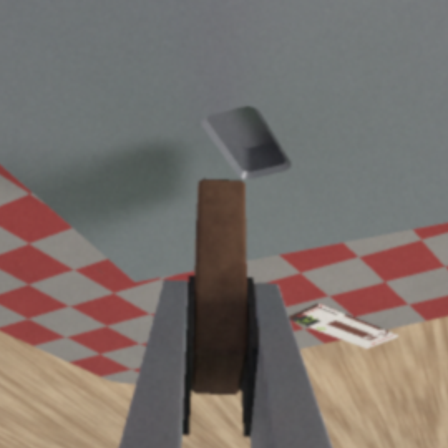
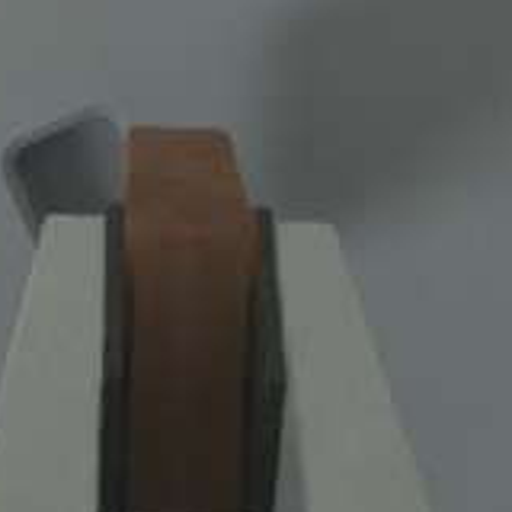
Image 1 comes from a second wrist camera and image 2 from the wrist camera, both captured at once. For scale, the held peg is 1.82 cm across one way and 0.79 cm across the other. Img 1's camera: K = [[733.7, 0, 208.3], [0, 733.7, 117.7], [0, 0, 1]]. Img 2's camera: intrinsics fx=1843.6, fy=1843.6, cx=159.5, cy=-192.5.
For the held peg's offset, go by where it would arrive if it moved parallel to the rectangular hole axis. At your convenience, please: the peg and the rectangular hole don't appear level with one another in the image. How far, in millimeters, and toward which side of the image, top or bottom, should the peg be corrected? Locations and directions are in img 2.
Toward the bottom, 2.5 mm

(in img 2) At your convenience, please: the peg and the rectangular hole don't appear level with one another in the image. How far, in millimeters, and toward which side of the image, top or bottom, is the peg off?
Toward the top, 2.5 mm

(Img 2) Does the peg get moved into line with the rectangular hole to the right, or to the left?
left

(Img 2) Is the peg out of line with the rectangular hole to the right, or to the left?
right

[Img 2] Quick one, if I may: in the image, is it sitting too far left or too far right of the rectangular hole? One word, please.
right

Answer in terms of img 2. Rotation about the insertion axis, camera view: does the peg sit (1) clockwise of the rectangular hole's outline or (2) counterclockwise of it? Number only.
1

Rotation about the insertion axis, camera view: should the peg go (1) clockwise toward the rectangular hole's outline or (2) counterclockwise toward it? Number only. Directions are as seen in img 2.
2

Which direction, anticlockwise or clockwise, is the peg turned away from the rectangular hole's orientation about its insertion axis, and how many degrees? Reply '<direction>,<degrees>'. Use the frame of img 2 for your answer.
clockwise,26.2
